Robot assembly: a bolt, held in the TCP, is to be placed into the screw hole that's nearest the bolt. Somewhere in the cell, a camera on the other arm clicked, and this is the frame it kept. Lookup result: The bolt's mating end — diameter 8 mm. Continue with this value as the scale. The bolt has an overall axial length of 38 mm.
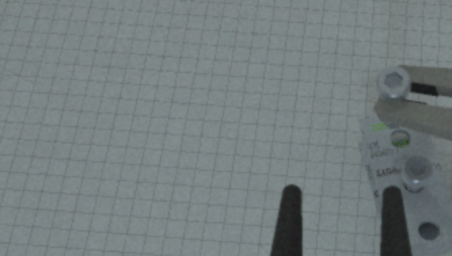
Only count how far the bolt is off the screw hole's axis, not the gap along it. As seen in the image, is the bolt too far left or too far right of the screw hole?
Too far left

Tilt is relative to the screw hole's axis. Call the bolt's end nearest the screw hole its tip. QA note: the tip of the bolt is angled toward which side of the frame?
Right

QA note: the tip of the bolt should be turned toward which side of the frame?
Left

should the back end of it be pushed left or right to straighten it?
right

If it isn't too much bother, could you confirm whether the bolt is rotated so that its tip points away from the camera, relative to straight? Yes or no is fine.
Yes

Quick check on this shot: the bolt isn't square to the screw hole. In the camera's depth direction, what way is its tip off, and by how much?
Away from the camera, 6°

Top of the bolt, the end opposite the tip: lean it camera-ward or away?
Away

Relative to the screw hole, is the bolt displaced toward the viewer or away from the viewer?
Away from the viewer
